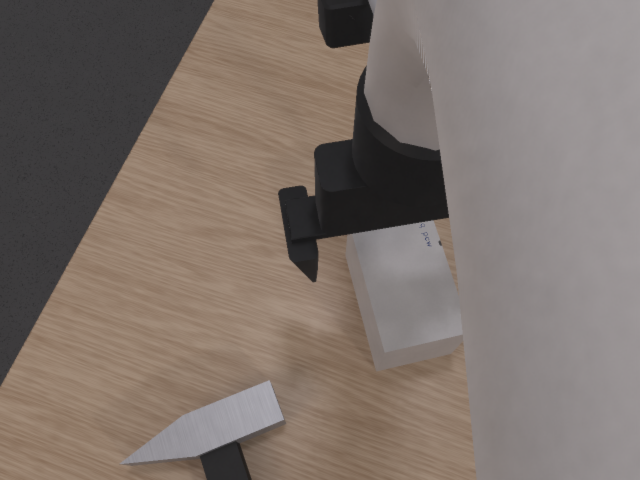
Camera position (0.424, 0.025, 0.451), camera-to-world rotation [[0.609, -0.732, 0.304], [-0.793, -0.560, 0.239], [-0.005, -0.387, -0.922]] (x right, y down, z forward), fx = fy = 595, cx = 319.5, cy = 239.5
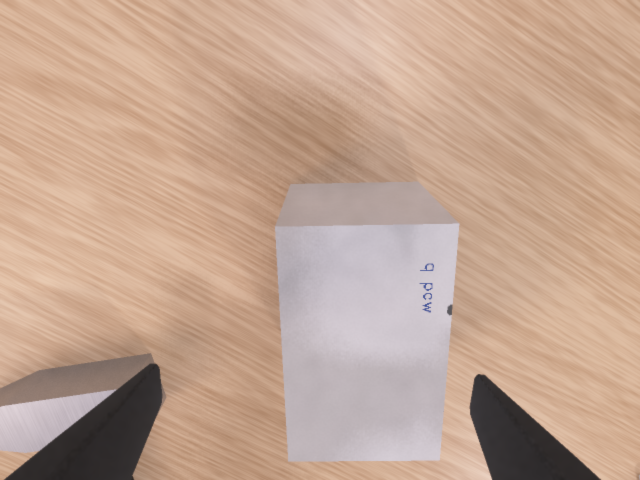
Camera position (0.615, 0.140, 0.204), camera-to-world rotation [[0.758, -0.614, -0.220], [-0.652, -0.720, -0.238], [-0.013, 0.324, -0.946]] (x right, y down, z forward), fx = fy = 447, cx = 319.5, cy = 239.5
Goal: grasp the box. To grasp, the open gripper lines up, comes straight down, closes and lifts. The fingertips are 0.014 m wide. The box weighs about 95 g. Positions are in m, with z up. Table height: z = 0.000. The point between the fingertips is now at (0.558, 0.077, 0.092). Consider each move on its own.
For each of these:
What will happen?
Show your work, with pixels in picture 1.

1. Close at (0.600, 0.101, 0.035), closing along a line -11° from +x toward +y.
Open fingertips: (339, 265) and (426, 191)
Their height above the table: 0.035 m
Way in: clear.
The fingers overlap it by 0.032 m from their tips.
They meet a corner or a slope.
That's too steep for friction to hold.
Answer: It slips out as the fingers close.

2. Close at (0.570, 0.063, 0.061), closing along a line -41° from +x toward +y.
Open fingertips: (341, 287) and (471, 261)
Their height above the table: 0.061 m
Way in: clear.
The fingers overlap it by 0.005 m from their tips.
Width at the pads: 0.058 m
Once gripped, the pads press on it head-on.
Weight: about 95 g
Center of mass: (401, 289), 0.003 m horizontally from the middle of where it's gripped
The pads can hold that.
Answer: It's held firmly, and lifts cleanly.

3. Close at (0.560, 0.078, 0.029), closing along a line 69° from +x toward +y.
Open fingertips: (344, 237) and (414, 338)
Their height above the table: 0.029 m
Way in: a finger hits the box at (415, 330).
Answer: A finger hits the box on the way in.

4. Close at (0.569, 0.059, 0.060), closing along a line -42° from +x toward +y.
Open fingertips: (345, 290) and (476, 268)
Their height above the table: 0.060 m
Way in: clear.
The fingers overlap it by 0.007 m from their tips.
Width at the pads: 0.059 m
Once gripped, the pads press on it head-on.
Weight: about 95 g
Center of mass: (401, 289), 0.002 m horizontally from the middle of where it's gripped
The pads can hold that.
Answer: It's held firmly, and lifts cleanly.

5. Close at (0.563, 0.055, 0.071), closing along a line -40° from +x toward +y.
Open fingertips: (345, 298) and (478, 268)
Their height above the table: 0.071 m
Way in: clear.
Between the pads: nothing. They close 0.005 m short of it.
Answer: The fingers miss it, and close on air.
